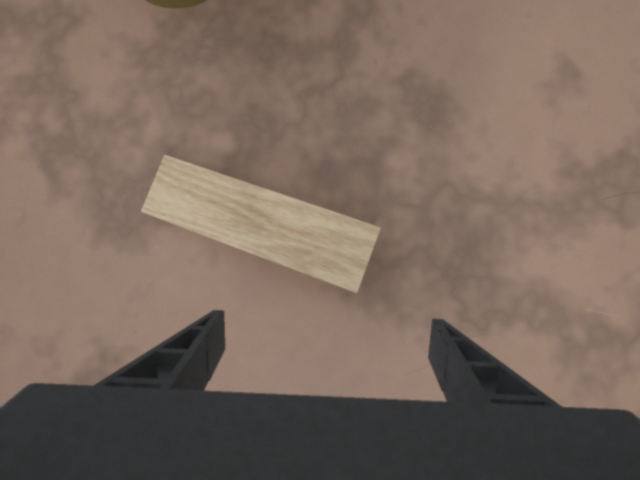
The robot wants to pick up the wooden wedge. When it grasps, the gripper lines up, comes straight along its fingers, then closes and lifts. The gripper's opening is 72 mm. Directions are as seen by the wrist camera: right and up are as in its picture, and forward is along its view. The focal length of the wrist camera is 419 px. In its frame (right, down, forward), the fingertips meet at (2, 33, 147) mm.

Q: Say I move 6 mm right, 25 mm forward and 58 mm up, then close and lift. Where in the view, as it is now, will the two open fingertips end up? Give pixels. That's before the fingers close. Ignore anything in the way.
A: (252, 175) and (427, 181)

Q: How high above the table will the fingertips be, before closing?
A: 23 mm

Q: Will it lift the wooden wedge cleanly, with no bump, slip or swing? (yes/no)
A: no

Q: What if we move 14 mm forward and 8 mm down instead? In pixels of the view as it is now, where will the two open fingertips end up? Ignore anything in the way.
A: (233, 343) and (420, 351)

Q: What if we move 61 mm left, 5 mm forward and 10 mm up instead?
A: (61, 299) and (257, 307)

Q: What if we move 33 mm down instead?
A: (225, 423) and (429, 432)

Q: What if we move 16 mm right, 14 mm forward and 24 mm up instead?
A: (274, 259) and (462, 266)

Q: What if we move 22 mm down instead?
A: (225, 390) and (429, 400)
